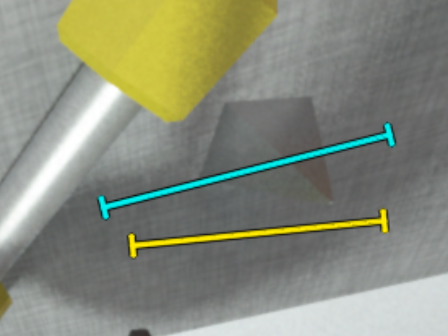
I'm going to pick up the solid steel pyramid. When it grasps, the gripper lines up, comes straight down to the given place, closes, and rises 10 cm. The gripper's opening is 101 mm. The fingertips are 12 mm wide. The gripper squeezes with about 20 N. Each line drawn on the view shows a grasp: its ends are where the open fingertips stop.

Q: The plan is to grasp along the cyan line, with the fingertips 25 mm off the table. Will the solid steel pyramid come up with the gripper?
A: Yes.
